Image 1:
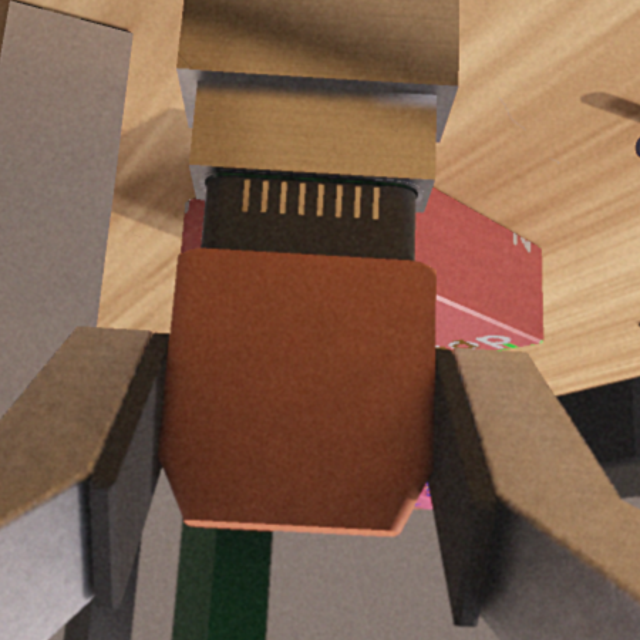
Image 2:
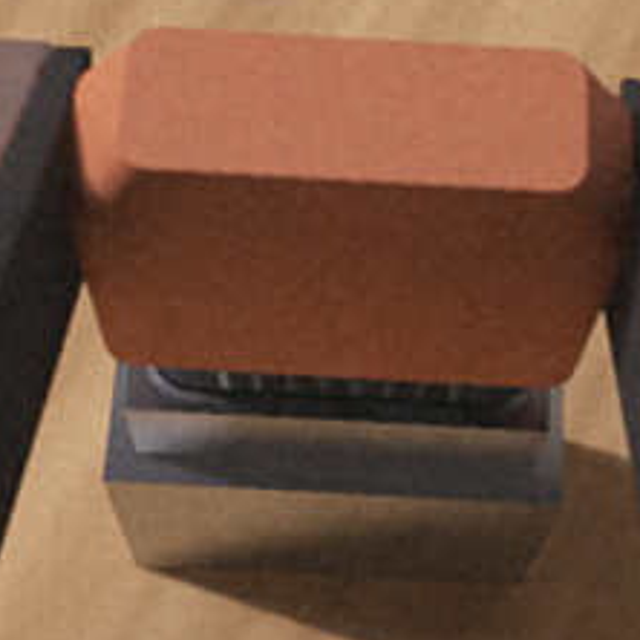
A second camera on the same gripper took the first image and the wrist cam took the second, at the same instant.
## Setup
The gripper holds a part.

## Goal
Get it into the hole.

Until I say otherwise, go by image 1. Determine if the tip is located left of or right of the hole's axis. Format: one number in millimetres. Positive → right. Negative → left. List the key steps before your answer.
Tip at [311, 191], hole at [311, 189]
Gap along the axis ≈ 0.2 mm
Pushed straight in, it lands at [311, 189]
Its miss has a component of 0.3 px right
Scale that way ≈ 9.31 px/mm
Offset = 0.3 / 9.31 = 0.0 mm
=> 0.0

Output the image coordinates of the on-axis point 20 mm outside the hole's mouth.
[301, 370]

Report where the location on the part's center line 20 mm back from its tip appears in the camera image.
[301, 372]

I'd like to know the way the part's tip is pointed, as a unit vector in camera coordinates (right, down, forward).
[0.05, -0.96, 0.29]

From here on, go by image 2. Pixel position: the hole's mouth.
[341, 351]

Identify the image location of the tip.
[340, 351]

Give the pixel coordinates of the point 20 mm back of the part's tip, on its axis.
[347, 233]

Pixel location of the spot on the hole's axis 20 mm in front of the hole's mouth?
[348, 234]

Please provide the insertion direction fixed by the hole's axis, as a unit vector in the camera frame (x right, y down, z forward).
[-0.04, 0.45, 0.89]

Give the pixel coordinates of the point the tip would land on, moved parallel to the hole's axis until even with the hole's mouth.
[340, 351]

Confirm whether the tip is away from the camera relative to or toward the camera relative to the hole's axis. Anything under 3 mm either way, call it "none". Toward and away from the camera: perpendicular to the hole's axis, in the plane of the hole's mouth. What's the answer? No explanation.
none
